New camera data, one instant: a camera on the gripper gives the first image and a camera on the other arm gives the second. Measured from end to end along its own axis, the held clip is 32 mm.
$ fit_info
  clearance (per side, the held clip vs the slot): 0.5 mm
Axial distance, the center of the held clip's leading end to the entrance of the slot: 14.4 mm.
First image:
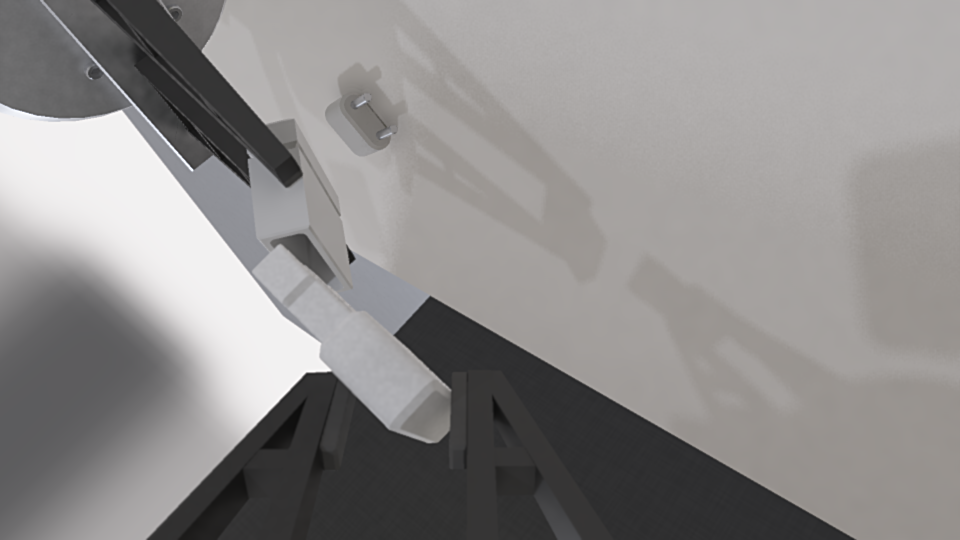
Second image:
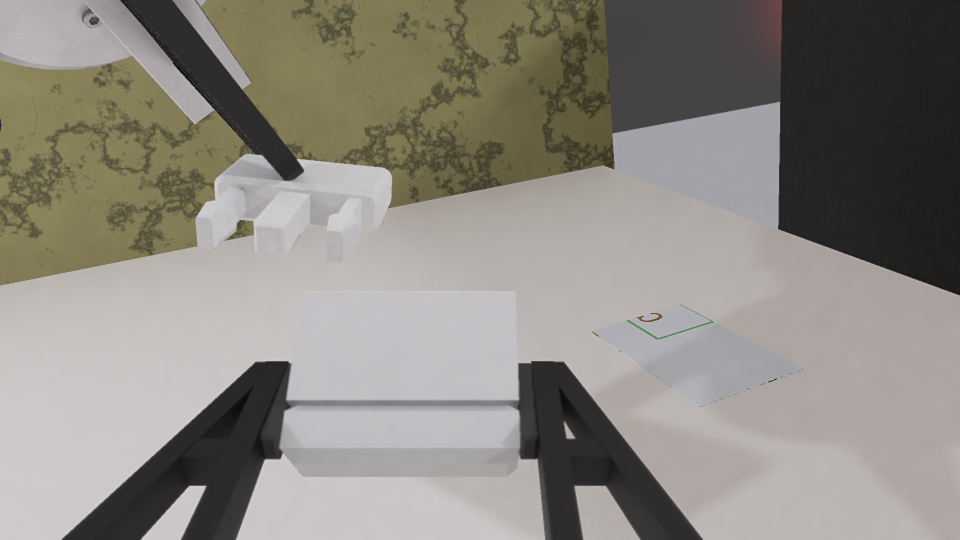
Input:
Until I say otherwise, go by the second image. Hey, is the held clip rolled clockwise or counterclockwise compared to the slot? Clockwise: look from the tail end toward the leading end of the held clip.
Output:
Counterclockwise

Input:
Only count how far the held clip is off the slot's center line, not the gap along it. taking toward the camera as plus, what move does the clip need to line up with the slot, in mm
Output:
+9 mm

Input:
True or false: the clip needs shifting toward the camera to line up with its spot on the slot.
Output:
True

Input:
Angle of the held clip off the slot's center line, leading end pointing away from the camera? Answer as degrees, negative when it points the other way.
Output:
-32

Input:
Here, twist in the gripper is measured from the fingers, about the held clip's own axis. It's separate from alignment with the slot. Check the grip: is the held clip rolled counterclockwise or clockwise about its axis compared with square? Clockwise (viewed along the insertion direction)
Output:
Counterclockwise

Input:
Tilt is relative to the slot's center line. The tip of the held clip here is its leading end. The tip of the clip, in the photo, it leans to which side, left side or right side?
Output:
left

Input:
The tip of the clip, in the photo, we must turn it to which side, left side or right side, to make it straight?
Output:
right
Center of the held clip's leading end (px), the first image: (296, 281)
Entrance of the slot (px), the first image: (309, 267)
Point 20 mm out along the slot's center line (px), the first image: (323, 361)
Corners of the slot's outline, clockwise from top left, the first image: (267, 240), (304, 232), (345, 288), (314, 296)
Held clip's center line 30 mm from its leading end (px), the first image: (427, 410)
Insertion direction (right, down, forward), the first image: [-0.22, -0.89, 0.39]
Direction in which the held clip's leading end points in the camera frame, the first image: [-0.72, -0.63, 0.28]
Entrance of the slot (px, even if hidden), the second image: (411, 305)
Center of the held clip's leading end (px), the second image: (269, 240)
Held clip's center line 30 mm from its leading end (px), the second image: (314, 182)
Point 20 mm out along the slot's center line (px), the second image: (417, 200)
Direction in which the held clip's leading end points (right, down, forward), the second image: [-0.05, 0.43, -0.90]
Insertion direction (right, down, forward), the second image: [0.00, 0.86, -0.51]
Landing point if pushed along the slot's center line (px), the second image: (256, 315)
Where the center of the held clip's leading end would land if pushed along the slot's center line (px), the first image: (286, 204)

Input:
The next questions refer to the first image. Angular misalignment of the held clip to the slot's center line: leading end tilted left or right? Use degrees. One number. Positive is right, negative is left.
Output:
-33
